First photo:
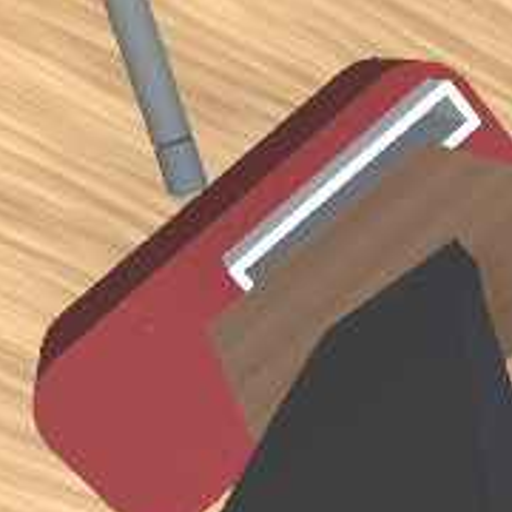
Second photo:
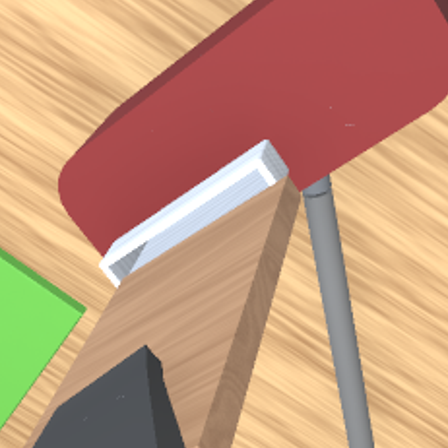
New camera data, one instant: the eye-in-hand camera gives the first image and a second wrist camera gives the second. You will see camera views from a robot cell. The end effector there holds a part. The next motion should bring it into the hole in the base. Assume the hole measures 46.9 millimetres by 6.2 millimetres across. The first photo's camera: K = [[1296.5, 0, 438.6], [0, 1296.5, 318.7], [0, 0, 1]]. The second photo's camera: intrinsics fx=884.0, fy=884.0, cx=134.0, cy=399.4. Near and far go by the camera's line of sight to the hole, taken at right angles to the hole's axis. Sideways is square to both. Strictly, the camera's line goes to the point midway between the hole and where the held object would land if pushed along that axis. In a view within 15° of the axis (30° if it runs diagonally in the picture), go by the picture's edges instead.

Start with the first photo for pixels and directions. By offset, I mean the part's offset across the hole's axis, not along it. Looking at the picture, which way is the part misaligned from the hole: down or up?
Down
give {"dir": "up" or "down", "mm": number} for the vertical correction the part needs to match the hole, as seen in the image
{"dir": "up", "mm": 5.9}
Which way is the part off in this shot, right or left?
It's off to the left.
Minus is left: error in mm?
-8.3 mm
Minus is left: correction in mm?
8.3 mm
